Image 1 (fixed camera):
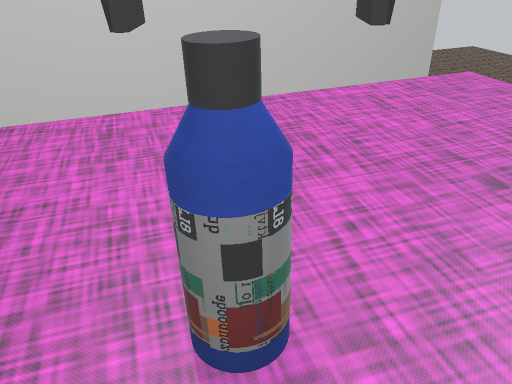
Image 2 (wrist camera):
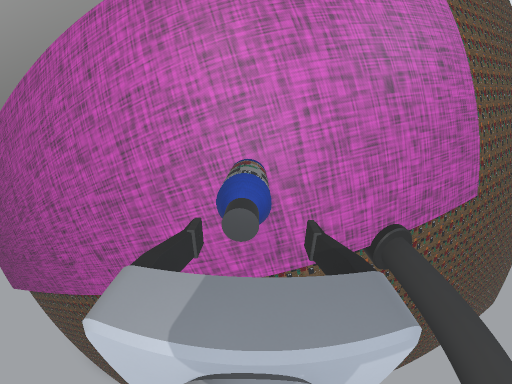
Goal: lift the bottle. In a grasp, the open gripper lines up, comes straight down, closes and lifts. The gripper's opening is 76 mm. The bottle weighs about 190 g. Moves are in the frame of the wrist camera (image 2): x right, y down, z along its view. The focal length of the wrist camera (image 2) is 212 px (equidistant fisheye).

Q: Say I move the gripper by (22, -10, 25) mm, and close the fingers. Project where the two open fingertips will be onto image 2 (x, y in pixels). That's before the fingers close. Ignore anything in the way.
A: (235, 214) and (323, 215)

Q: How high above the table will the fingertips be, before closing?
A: 126 mm

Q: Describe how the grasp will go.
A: A finger hits the bottle on the way in.

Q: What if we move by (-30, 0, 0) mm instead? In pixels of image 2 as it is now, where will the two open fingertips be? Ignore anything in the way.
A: (166, 229) and (265, 234)

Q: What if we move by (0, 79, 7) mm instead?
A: (210, 316) and (298, 317)

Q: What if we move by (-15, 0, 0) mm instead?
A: (184, 230) and (286, 233)

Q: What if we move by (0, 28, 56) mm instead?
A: (217, 247) and (292, 249)
